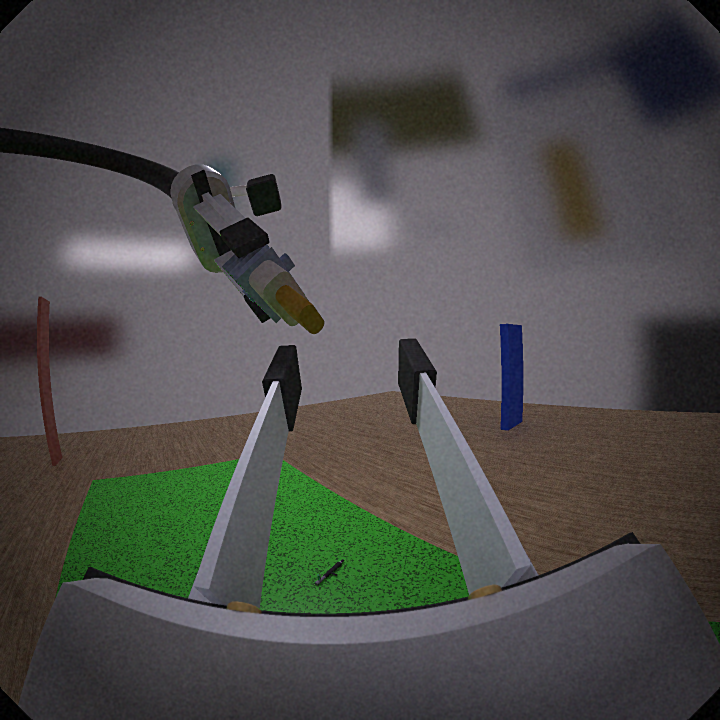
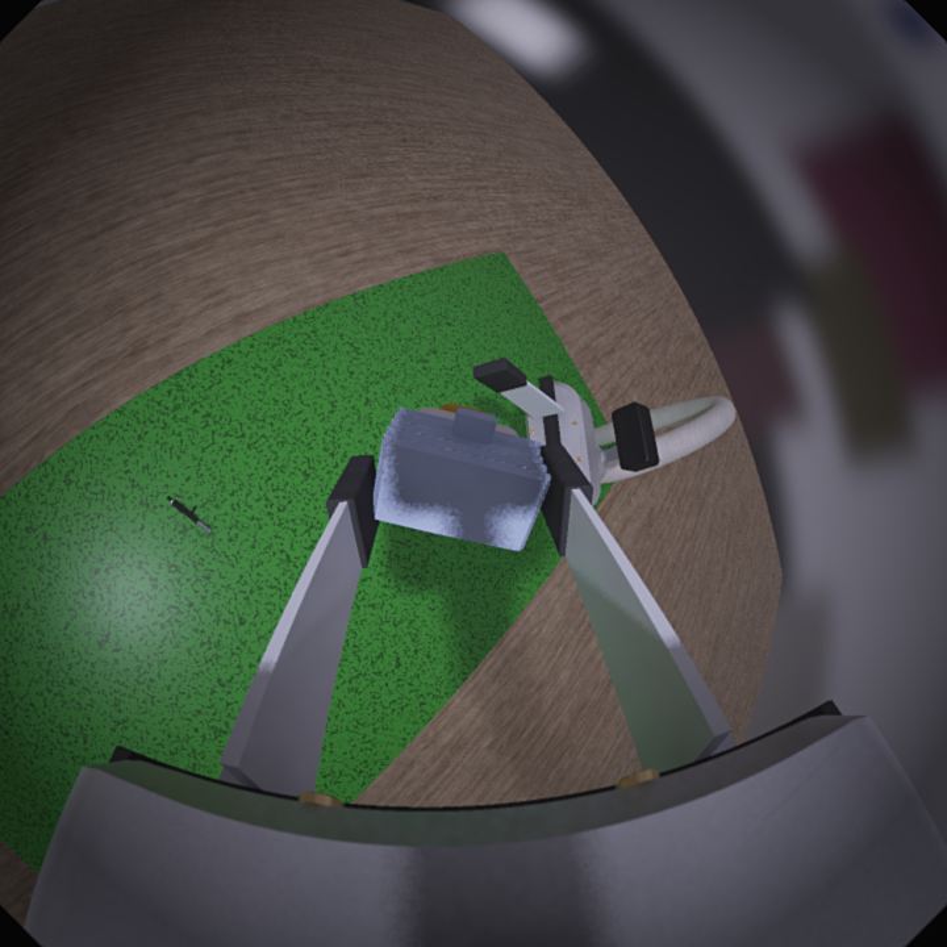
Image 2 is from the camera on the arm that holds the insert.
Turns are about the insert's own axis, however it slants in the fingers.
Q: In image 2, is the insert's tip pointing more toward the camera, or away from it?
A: Away
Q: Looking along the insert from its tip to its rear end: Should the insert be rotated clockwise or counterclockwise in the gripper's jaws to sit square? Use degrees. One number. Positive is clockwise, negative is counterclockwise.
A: 16
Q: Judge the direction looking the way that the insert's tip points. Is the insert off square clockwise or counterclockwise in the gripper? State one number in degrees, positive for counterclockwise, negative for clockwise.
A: -16
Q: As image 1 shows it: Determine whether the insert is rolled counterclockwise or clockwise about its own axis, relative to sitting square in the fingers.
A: Counterclockwise
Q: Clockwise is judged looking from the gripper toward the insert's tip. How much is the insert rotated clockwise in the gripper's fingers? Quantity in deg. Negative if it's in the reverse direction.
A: 16
